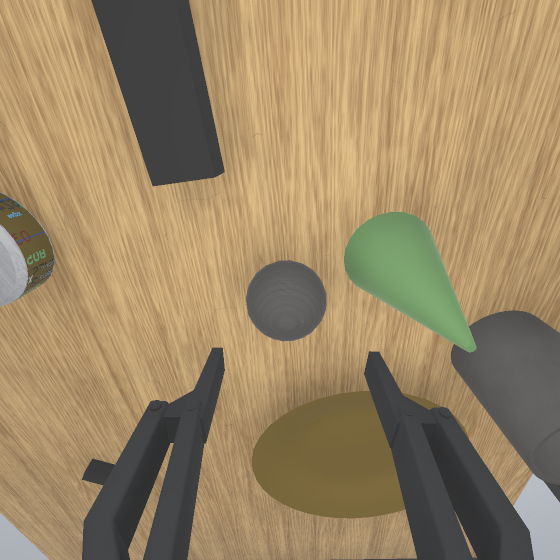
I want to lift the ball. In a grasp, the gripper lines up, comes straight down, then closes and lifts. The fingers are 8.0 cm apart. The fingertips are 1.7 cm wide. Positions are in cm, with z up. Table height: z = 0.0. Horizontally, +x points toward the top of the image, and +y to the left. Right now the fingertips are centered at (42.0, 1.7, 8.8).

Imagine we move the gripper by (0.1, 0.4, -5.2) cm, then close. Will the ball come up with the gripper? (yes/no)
yes

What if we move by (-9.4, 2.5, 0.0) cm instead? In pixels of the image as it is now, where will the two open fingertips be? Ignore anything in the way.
(201, 458) and (313, 461)

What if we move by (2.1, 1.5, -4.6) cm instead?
(211, 286) and (330, 289)

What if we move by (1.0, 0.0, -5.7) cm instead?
(237, 293) and (347, 295)

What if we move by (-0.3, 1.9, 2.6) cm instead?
(174, 403) and (339, 407)
